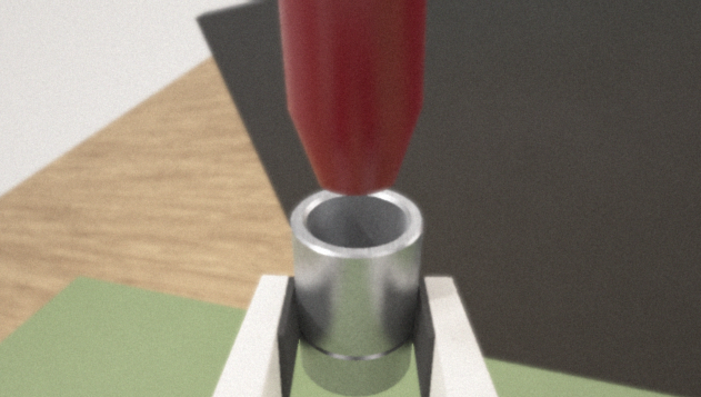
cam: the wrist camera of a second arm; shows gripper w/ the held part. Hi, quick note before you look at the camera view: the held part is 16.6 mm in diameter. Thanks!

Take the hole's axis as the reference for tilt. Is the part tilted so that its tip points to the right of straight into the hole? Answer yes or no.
yes
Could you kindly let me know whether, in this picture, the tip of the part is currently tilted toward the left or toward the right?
The tip is tilted toward the right.
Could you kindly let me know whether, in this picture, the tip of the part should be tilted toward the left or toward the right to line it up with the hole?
The tip should be tilted toward the left.
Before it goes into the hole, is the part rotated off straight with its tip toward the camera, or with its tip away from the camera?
It's rotated with its tip toward the camera.
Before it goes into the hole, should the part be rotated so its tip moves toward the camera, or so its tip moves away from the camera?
It should be rotated so its tip moves away from the camera.
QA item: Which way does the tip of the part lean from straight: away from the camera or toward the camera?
The tip leans 5° toward the camera.
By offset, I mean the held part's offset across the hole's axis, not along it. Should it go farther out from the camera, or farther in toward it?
Farther out from the camera, 13.0 mm.
